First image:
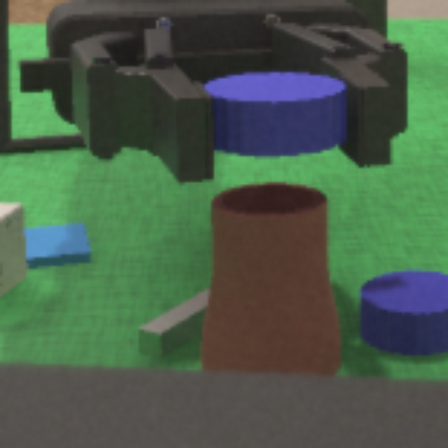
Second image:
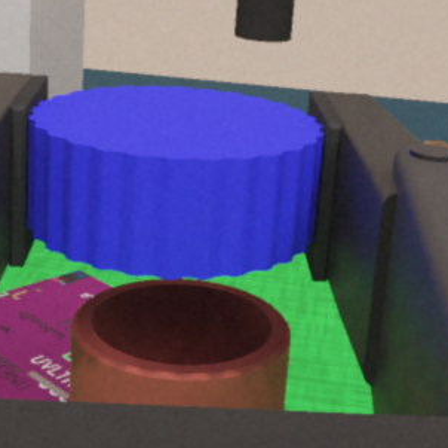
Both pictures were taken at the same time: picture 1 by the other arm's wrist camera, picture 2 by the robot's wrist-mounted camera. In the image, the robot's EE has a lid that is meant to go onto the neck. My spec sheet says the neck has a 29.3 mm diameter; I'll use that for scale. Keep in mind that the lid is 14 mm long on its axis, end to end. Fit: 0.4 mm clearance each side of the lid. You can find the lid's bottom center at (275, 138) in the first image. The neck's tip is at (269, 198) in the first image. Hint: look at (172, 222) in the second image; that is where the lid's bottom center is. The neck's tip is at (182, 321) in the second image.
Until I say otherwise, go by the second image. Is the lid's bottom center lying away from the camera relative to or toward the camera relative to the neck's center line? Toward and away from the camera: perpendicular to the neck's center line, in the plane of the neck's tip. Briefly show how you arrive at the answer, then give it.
The second image: bottom at (172, 222), neck at (182, 321)
The first image: bottom at (275, 138), neck at (269, 198)
Let g be the gap along the axis, d the offset away from the second image's camera, and s the offset to the right in the second image
s ≈ -2.1 mm
In the second image it looks 12.2 mm out along the axis: 0.9 g + 0.44 d = 12.2
In the first image it looks 15.0 mm out along the axis: 0.96 g - 0.29 d - 0.06 s = 15.0
Solving: g = 14.8 mm, d = -2.5 mm
Answer: toward
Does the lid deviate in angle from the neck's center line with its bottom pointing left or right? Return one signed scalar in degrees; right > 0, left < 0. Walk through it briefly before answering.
Bottom at (172, 222)
10 mm back along its center line: (176, 146)
If it were straight, that would be at (176, 146)
The difference has a component of 0.0 px left
At about 8.07 px/mm, that's 0.0 / 8.07 = 0.0 mm
Its top leans asin(0.0 / 10) = 0° that way
Answer: 0
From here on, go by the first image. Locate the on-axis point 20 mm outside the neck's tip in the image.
(268, 121)
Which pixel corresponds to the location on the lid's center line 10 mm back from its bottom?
(274, 100)
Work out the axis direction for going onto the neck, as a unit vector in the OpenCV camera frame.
[-0.01, 0.98, 0.18]
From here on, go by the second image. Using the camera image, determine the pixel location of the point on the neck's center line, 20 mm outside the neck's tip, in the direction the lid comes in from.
(191, 177)
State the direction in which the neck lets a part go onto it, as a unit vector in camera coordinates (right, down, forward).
[-0.07, 0.96, 0.26]
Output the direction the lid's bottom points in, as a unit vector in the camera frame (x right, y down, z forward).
[-0.07, 0.96, 0.26]
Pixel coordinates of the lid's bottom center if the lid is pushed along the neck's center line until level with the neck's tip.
(166, 328)
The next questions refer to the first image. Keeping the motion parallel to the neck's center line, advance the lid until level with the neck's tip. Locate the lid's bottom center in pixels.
(275, 194)
